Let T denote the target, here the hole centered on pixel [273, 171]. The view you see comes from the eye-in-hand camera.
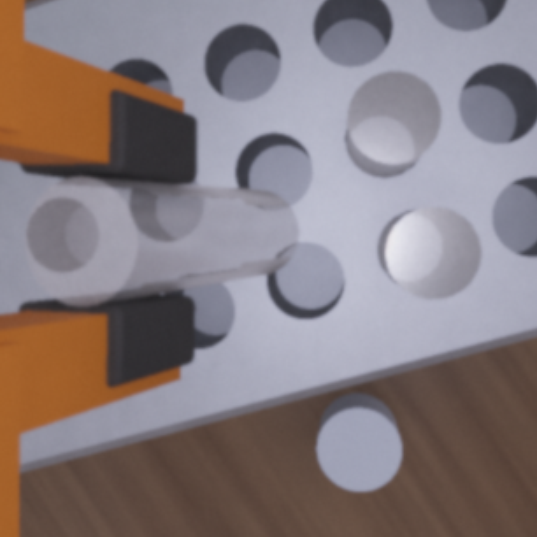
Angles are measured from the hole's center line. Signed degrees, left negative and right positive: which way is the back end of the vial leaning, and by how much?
-15°

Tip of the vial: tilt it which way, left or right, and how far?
15° to the left

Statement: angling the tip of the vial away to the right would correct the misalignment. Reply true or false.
false

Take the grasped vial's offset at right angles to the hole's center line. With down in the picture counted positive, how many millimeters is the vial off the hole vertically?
10.6 mm
